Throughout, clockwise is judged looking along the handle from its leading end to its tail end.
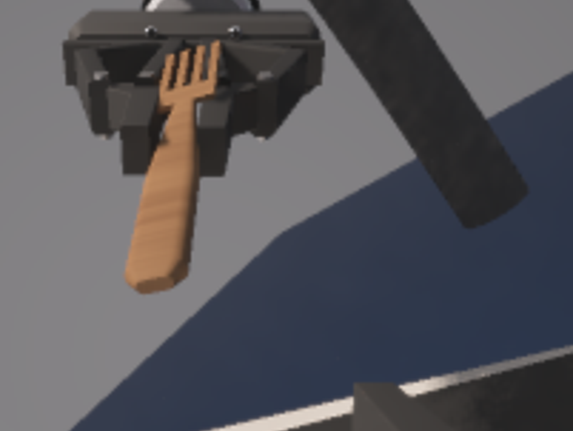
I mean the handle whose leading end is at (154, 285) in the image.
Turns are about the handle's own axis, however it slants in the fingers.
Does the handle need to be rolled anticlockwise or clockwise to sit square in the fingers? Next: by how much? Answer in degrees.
Clockwise, 17°
